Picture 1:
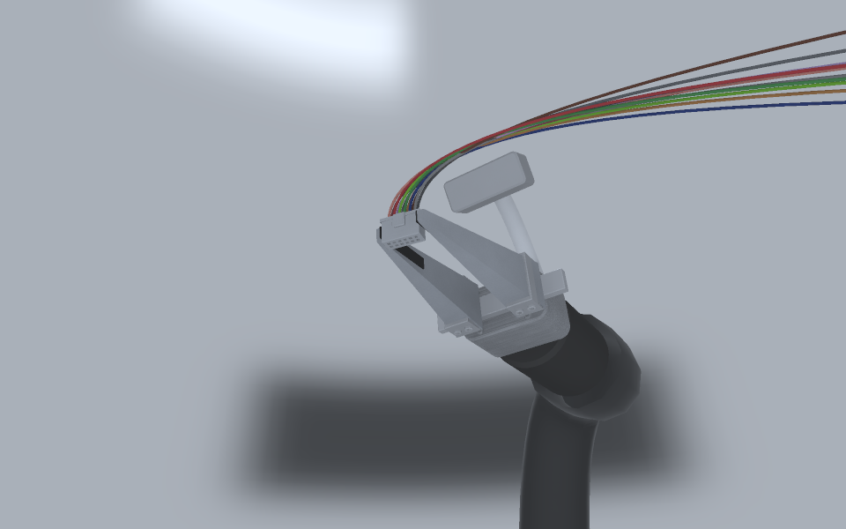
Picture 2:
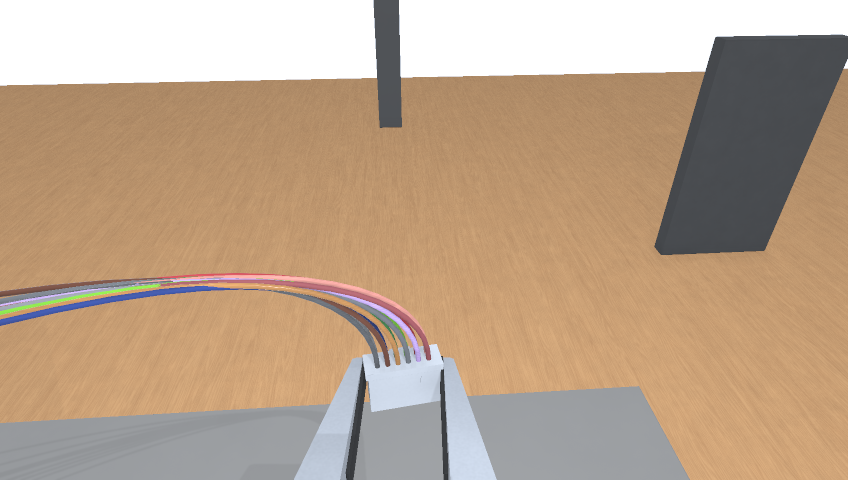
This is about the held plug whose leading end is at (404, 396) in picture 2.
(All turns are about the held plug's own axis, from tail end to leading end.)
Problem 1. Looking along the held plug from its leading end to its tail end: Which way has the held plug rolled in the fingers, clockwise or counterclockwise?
clockwise
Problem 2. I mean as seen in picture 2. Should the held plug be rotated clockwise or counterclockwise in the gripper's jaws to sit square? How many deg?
clockwise, 12 deg
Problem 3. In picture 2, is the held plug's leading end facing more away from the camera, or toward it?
away
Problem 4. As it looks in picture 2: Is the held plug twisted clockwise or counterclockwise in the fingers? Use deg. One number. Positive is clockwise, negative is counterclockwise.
-12
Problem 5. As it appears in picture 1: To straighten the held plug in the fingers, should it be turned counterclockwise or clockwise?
counterclockwise
